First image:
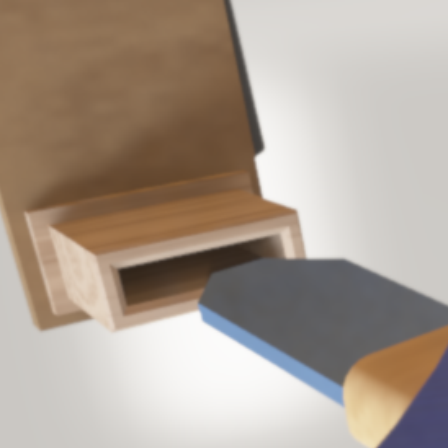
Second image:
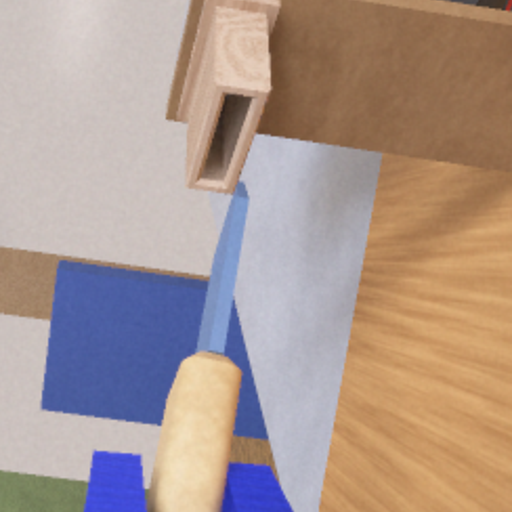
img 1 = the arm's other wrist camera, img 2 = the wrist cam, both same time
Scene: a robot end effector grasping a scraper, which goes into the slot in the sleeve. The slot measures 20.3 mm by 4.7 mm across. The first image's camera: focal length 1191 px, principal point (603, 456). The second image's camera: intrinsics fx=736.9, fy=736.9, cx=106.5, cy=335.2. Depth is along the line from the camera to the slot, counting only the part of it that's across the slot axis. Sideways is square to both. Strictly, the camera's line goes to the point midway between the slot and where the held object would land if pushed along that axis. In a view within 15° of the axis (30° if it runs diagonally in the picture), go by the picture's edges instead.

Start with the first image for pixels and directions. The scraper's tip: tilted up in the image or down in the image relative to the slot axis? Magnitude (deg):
0°
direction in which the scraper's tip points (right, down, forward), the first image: [-0.68, -0.35, 0.64]
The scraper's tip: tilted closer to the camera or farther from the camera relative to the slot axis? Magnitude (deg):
10° closer
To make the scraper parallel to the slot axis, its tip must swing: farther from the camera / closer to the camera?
farther
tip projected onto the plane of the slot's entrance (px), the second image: (236, 145)
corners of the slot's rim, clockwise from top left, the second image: (226, 96), (252, 100), (223, 185), (200, 181)
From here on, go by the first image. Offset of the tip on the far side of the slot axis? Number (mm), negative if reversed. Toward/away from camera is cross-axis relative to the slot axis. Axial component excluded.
-1.3
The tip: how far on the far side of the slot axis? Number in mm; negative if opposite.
-1.3
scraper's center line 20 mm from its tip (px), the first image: (334, 319)
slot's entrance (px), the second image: (224, 143)
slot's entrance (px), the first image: (208, 269)
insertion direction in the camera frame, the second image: [0.09, -0.82, 0.56]
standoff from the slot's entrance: 12.3 mm
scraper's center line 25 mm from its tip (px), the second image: (215, 314)
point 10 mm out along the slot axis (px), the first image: (236, 284)
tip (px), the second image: (236, 192)
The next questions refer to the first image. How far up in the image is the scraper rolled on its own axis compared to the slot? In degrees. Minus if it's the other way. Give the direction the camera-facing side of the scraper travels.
-1
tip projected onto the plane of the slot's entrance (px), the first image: (205, 253)
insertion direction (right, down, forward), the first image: [-0.57, -0.29, 0.77]
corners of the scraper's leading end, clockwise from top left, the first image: (212, 273), (264, 258), (265, 267), (214, 282)
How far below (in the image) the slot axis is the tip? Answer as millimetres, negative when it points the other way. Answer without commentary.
-1.6
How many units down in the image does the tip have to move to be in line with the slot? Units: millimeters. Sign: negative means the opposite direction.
1.6
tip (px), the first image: (239, 270)
